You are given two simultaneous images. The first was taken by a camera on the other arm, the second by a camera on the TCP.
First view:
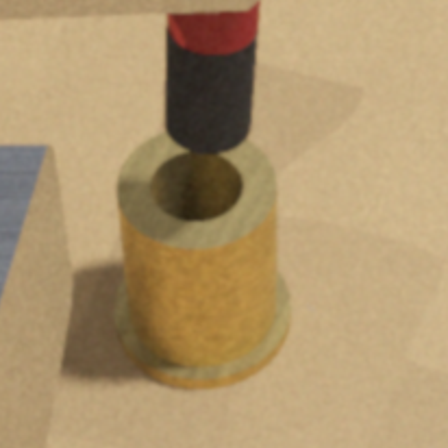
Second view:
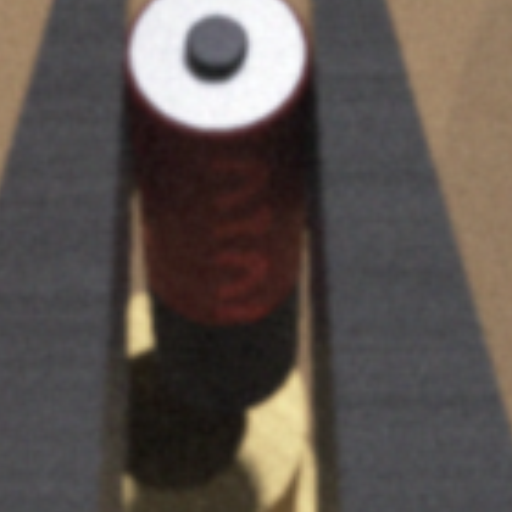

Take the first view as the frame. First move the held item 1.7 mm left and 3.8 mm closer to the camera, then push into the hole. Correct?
Not yet. That move goes the wrong way. Tilt the held item's tail end 3.4° left, pivoting on its bottom. Shift the held item 1.7 mm left and 3.8 mm farther from the camera. Then guide it straight in.
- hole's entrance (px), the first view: [196, 185]
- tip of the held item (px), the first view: [207, 124]
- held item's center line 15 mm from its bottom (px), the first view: [212, 34]
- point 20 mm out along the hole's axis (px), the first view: [191, 78]
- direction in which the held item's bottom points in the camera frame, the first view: [-0.11, 0.65, 0.75]
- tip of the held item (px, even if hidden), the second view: [226, 347]
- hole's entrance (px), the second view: [173, 416]
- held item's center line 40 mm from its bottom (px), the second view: [218, 84]
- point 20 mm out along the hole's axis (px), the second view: [167, 334]
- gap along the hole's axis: 15.9 mm
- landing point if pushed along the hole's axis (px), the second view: [226, 411]
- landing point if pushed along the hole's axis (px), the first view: [211, 208]
